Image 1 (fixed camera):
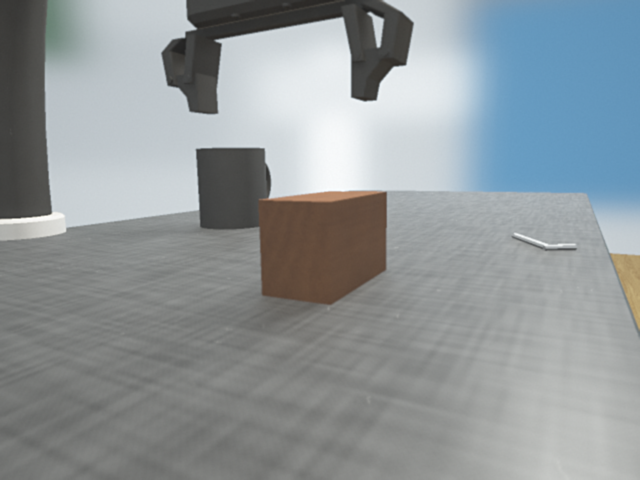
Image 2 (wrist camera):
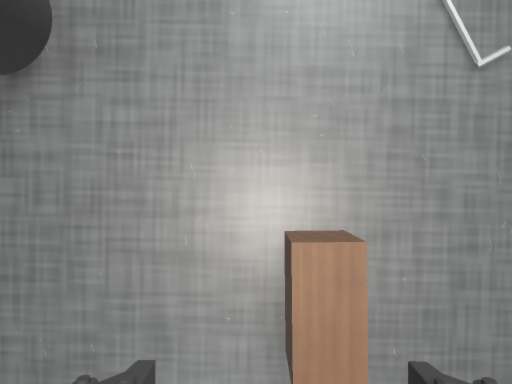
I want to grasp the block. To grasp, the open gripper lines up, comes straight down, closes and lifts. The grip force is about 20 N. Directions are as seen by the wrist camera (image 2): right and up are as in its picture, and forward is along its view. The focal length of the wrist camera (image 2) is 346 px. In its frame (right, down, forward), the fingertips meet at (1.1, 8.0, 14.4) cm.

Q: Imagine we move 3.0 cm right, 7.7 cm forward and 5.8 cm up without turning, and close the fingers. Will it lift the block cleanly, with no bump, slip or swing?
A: Yes
